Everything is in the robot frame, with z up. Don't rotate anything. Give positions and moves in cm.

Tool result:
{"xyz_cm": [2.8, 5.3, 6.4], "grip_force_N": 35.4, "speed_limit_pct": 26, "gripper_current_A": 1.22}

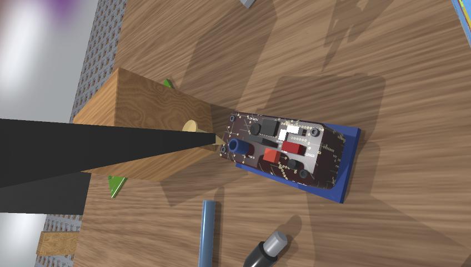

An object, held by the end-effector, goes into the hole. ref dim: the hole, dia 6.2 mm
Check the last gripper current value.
1.22 A
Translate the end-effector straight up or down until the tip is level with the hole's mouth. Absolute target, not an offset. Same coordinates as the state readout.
[2.8, 5.3, 5.4]
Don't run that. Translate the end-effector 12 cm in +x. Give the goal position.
[14.8, 5.3, 6.4]
